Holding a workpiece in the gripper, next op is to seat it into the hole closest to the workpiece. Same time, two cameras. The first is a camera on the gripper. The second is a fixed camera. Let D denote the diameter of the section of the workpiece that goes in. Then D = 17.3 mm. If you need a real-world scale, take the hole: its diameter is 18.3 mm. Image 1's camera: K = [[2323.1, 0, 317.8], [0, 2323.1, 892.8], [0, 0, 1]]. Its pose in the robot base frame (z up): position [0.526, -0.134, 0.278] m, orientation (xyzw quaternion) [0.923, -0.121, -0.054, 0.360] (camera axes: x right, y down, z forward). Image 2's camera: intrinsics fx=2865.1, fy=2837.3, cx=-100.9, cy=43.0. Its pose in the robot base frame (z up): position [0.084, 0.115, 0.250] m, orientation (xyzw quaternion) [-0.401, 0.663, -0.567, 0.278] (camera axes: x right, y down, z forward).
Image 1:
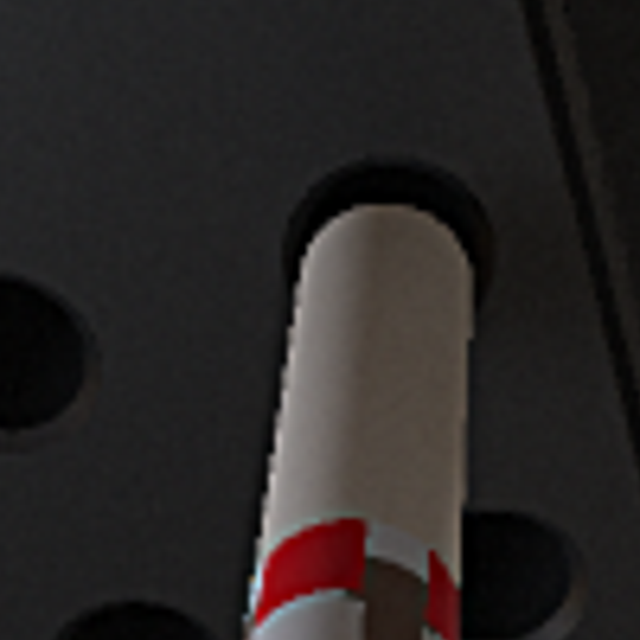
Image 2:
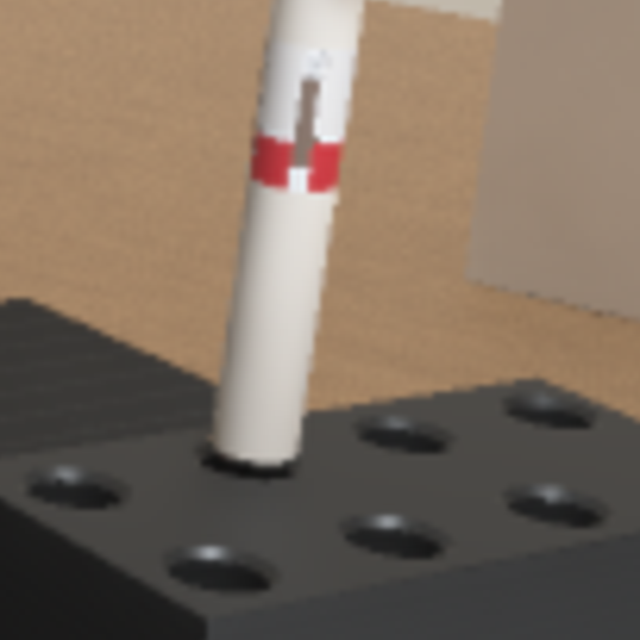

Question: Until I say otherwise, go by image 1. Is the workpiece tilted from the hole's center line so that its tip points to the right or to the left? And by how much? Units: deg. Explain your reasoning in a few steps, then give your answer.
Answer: Tip at (386, 278)
50 mm back along its center line: (359, 556)
If it were straight, that would be at (391, 558)
The difference has a component of 31.9 px to the left
At about 11.59 px/mm, that's 31.9 / 11.59 = 2.8 mm
Its back end leans asin(2.8 / 50) = 3° that way, so its tip points to the right
=> right, 3 degrees
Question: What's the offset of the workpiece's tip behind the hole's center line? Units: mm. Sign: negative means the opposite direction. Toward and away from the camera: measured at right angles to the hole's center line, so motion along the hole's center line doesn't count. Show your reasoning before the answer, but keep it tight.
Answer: Image 1: tip at (386, 278), hole at (389, 257)
Image 2: tip at (253, 449), hole at (246, 460)
Let g be the gap along the axis, d the offset away from image 1's camera, and s the offset to the right in image 1
s ≈ -0.4 mm
In image 1 it looks 2.1 mm out along the axis: 0.46 g + 0.89 d = 2.1
In image 2 it looks 2.4 mm out along the axis: 0.94 g + 0.15 d + 0.29 s = 2.4
Solving: g = 2.5 mm, d = 1.1 mm
=> 1.1
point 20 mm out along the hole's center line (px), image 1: (391, 356)
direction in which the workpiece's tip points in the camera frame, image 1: [0.07, -0.67, 0.74]
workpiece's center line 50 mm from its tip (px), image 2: (287, 214)
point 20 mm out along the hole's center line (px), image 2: (257, 365)
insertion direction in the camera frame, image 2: [-0.09, 0.98, 0.20]
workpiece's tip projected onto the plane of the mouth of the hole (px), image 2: (252, 460)
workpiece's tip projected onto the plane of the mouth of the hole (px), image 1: (385, 267)
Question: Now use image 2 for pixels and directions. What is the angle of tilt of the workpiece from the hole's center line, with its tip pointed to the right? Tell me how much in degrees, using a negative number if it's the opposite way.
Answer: -1
